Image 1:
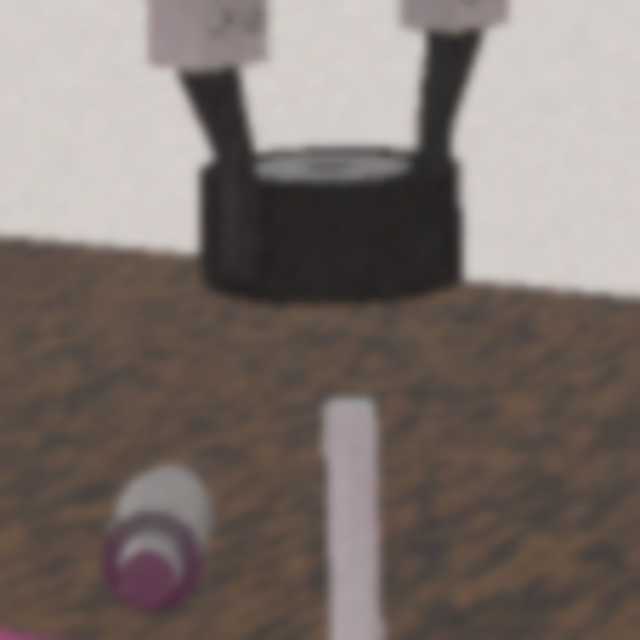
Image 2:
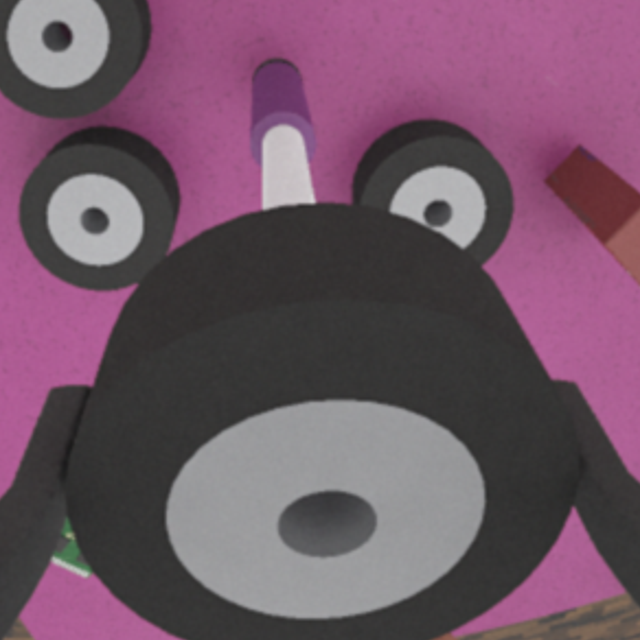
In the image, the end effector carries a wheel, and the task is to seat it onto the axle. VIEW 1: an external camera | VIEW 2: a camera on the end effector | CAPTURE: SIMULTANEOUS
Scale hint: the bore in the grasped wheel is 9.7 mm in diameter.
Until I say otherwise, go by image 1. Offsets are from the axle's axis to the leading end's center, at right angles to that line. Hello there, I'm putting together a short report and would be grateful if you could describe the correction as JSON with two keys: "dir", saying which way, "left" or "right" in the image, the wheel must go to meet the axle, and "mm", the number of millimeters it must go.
{"dir": "right", "mm": 2.7}

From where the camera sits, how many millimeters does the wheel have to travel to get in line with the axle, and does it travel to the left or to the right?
2.7 mm, to the right

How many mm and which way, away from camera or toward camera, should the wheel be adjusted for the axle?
0.9 mm toward the camera.

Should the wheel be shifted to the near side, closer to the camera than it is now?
Yes

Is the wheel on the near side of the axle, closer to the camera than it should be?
No
